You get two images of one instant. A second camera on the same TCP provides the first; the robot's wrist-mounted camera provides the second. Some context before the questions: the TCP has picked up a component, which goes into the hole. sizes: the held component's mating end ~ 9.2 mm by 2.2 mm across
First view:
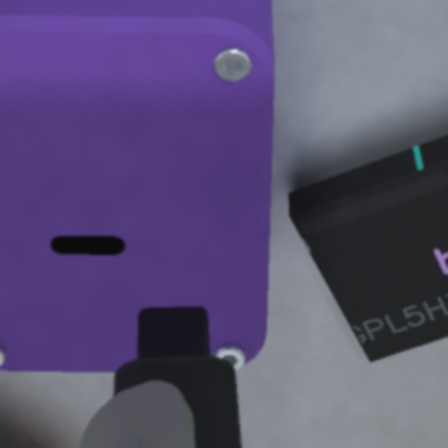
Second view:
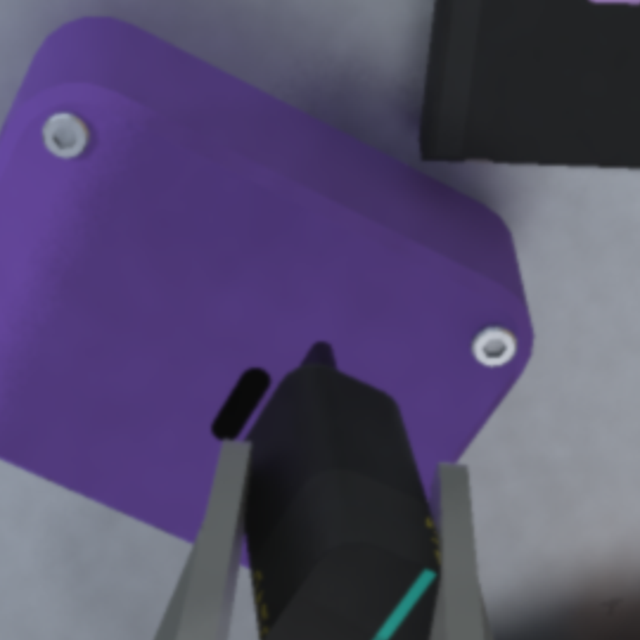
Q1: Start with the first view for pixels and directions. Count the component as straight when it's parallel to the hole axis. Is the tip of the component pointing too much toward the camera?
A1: Yes

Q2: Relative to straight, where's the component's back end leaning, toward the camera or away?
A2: It's leaning away from the camera.

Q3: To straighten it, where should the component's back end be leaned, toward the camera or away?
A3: It should be leaned toward the camera.

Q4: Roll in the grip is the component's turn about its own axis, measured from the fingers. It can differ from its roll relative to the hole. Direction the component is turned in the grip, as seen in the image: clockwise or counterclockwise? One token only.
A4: clockwise

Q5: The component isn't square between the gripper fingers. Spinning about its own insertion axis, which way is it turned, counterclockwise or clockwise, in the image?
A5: clockwise

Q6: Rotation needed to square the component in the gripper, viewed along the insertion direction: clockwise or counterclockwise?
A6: Counterclockwise

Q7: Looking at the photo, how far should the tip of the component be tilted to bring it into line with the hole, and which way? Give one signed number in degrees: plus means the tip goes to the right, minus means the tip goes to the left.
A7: 5°

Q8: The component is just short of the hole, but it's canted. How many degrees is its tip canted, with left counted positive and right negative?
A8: +5°

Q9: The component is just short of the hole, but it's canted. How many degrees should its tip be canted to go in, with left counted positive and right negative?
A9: -5°

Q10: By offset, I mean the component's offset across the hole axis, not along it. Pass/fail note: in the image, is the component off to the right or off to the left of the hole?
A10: Off to the right
